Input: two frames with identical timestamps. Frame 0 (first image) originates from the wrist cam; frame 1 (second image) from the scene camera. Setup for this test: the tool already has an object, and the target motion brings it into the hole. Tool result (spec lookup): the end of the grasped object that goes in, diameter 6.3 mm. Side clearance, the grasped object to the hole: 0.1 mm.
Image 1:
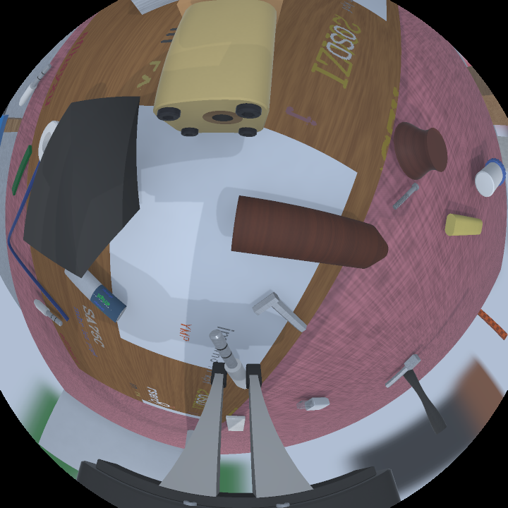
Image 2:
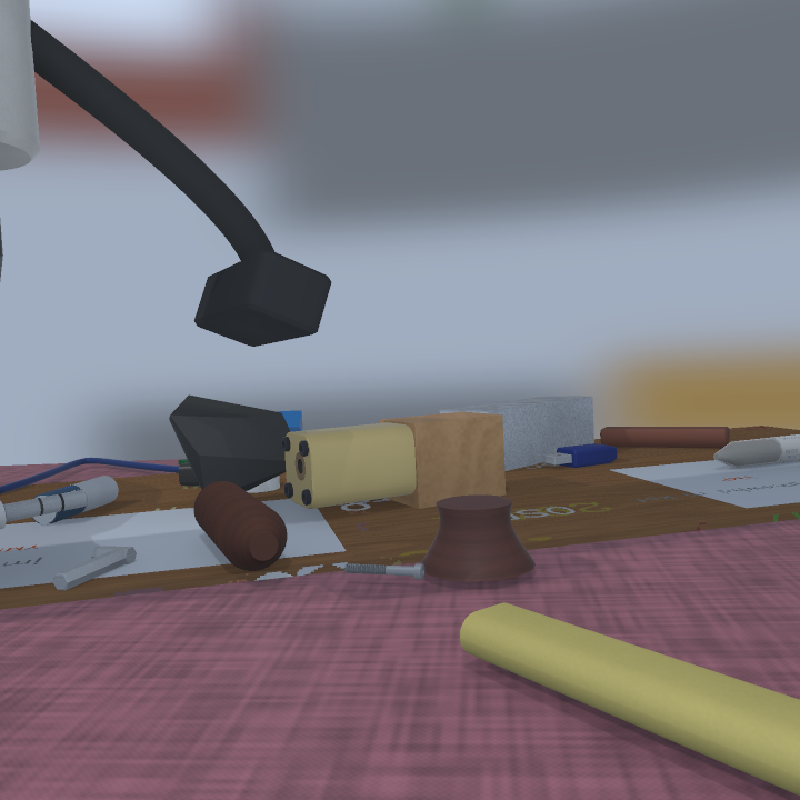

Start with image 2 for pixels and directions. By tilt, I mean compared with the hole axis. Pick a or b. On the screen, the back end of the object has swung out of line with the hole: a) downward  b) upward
a

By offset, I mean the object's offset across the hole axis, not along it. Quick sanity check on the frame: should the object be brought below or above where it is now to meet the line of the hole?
Above

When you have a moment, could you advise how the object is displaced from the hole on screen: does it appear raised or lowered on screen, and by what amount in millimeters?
Lowered, 2 mm

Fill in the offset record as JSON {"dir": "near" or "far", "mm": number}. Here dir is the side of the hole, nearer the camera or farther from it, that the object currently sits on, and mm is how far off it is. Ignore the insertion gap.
{"dir": "far", "mm": 2}

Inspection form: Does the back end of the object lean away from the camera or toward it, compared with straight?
The back end leans 16° toward the camera.

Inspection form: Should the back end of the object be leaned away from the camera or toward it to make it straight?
The back end should be leaned 16° away from the camera.
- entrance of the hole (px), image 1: (222, 118)
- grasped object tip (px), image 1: (214, 333)
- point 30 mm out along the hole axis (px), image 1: (215, 210)
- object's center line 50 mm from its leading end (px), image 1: (241, 379)
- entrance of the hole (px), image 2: (300, 466)
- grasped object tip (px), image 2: (85, 497)
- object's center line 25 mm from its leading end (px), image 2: (15, 511)
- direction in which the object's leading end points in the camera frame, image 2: [0.71, -0.10, 0.69]
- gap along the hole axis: 86 mm
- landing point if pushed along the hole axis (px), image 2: (299, 471)
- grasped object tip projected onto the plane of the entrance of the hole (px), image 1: (217, 120)
